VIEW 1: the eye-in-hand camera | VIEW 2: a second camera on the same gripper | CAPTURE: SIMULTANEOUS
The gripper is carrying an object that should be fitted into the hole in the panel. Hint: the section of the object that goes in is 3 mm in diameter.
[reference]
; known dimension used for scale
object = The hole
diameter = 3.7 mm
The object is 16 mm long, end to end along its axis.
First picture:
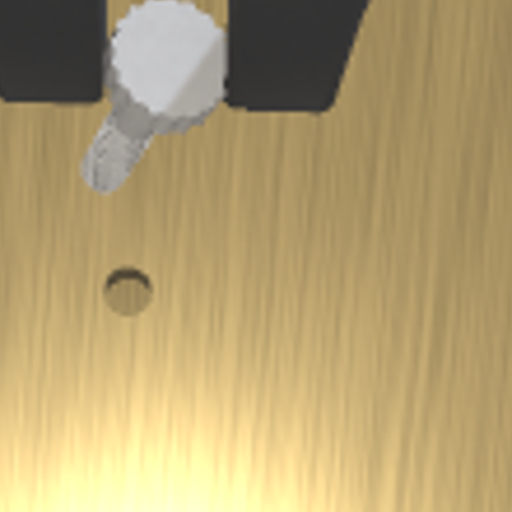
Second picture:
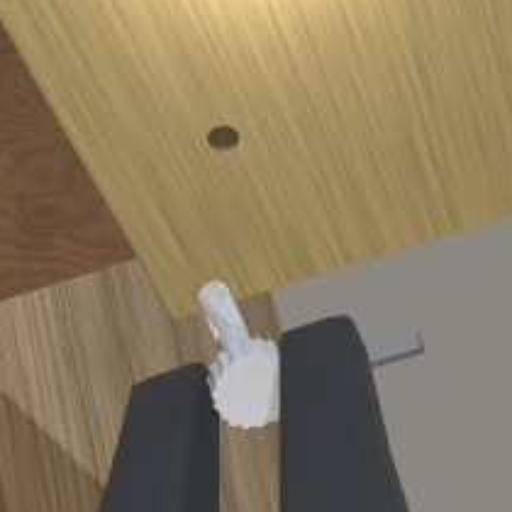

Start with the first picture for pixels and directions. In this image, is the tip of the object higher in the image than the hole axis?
Yes
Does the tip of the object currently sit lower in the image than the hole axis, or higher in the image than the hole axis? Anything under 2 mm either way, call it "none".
Higher
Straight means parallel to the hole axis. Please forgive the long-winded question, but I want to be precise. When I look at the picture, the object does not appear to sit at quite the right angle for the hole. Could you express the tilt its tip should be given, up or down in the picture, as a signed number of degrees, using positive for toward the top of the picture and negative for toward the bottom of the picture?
+9.9°
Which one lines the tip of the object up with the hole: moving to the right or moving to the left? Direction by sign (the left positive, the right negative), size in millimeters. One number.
-1
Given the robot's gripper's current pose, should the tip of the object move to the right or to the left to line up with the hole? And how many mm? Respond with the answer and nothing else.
1 mm right
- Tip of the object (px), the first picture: [102, 171]
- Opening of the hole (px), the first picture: [127, 291]
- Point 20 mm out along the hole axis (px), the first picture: [125, 237]
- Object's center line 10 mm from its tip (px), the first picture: [144, 103]
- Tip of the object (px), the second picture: [213, 294]
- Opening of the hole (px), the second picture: [223, 138]
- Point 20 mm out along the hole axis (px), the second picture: [234, 259]
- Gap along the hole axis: 27 mm
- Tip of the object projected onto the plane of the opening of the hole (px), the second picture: [201, 125]
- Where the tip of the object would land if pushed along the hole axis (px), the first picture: [109, 254]
